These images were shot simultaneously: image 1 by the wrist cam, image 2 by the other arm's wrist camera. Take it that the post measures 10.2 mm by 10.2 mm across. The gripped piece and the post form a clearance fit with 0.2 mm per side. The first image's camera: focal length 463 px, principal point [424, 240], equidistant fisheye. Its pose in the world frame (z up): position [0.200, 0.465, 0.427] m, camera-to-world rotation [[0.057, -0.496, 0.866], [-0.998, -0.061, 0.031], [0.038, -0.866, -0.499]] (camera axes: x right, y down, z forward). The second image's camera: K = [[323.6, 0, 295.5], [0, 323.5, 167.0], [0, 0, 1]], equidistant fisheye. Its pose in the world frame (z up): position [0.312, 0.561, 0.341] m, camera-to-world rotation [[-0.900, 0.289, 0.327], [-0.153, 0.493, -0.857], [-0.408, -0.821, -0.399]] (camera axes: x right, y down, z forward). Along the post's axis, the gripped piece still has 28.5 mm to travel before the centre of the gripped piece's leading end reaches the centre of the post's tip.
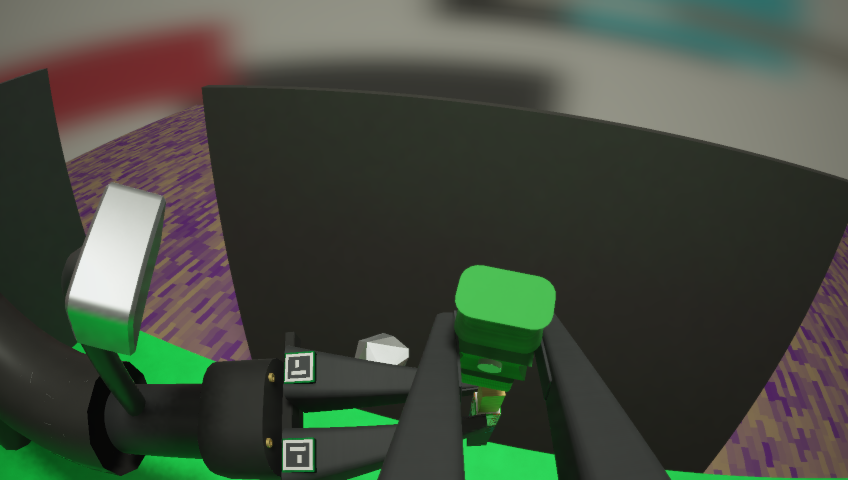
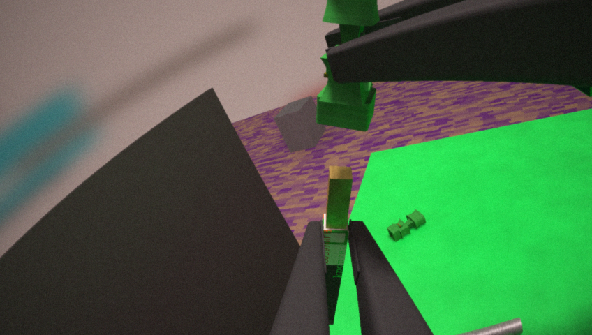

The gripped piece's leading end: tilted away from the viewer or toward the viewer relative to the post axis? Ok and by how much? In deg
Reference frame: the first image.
0 degrees
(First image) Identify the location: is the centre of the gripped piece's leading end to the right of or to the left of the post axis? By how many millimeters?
Left, 4.0 mm
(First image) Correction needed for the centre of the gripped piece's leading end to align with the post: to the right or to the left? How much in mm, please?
Right, 4.0 mm
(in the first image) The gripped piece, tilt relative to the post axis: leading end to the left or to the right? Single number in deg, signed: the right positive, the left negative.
0
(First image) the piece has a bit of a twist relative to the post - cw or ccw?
cw
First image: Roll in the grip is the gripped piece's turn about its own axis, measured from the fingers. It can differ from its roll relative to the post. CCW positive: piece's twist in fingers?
-16°
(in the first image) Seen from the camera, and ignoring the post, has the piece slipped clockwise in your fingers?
Yes
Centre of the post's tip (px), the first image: [493, 385]
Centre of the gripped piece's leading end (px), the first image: [489, 364]
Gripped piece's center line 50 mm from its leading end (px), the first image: [503, 306]
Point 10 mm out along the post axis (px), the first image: [495, 378]
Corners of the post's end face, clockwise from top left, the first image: [481, 375], [503, 374], [505, 395], [482, 396]
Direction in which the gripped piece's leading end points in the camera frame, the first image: [0.04, 0.58, 0.82]
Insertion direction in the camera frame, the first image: [0.04, 0.58, 0.82]
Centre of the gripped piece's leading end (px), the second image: [346, 117]
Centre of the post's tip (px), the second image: [340, 172]
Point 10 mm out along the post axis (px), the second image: [342, 153]
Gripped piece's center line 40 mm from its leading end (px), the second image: [353, 15]
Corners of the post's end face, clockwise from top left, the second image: [329, 165], [351, 166], [352, 179], [329, 178]
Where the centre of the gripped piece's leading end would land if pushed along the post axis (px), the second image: [340, 177]
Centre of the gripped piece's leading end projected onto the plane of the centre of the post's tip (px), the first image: [483, 385]
